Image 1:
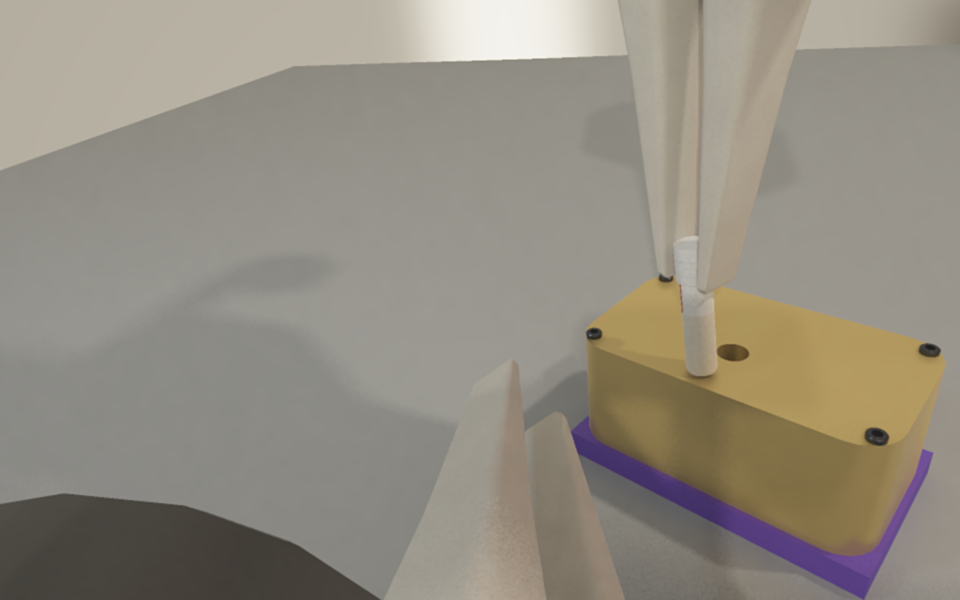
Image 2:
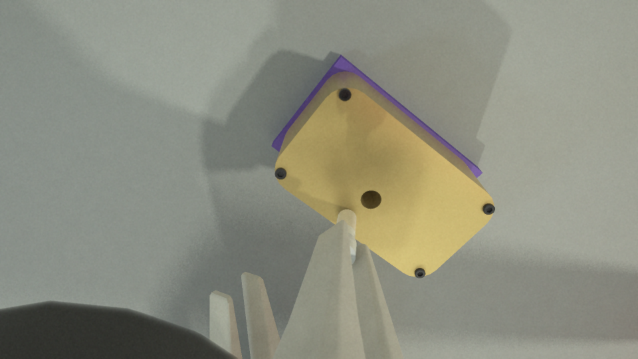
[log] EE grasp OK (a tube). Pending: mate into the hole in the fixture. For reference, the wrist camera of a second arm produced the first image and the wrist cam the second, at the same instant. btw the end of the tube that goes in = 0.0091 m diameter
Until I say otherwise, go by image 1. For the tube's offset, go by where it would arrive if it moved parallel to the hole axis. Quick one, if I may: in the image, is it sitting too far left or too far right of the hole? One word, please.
left
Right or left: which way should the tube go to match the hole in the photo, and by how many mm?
Right, 8.6 mm
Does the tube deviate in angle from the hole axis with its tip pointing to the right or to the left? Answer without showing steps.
right
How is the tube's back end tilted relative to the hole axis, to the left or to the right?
left
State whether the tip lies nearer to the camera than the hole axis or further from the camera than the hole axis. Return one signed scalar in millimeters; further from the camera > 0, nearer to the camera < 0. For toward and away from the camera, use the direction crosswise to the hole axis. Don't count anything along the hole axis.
-11.8
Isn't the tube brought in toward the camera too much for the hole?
Yes
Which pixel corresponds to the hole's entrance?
(732, 352)
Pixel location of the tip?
(701, 369)
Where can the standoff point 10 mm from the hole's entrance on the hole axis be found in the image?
(734, 325)
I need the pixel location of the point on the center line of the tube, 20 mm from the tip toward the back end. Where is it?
(697, 310)
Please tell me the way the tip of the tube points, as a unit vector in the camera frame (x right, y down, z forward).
[0.18, 0.91, 0.37]
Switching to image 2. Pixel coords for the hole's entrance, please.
(371, 199)
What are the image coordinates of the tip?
(347, 217)
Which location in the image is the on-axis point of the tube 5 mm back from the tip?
(346, 221)
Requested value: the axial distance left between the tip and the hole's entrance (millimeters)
0.8
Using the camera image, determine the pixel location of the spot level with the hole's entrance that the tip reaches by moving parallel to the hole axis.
(347, 216)
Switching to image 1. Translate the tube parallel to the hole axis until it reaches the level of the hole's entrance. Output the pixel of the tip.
(701, 371)
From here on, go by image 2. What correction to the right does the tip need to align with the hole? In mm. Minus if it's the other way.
12.3
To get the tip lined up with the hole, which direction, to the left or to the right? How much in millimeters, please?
12.3 mm right
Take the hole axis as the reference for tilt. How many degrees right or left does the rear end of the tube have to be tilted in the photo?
4° right.
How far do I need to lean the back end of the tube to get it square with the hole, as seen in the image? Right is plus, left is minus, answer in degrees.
4°
